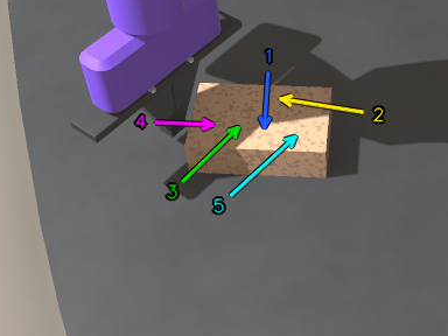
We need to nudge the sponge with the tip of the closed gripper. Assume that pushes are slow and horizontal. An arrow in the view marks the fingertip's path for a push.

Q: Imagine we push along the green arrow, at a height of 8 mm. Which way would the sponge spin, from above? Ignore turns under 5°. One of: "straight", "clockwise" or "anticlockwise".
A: clockwise
